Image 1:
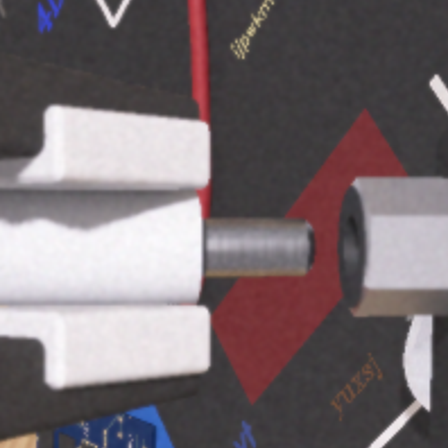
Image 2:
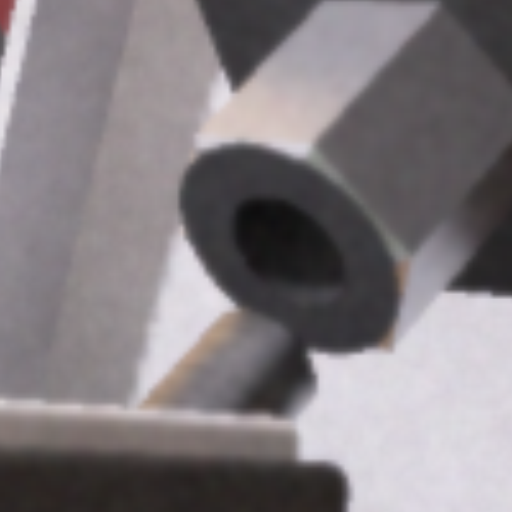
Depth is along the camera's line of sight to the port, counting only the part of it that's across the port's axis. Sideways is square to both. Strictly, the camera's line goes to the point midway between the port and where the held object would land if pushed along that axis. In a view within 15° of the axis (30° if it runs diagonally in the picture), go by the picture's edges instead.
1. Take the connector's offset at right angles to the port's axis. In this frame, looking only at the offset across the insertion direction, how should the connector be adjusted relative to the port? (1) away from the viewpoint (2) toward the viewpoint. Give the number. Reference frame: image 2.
2

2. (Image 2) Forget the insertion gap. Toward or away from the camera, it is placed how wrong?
Too far away from the camera

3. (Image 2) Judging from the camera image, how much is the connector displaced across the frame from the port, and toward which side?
2.4 mm toward the right

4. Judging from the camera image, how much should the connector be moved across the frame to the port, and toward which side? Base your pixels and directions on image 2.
2.4 mm toward the left
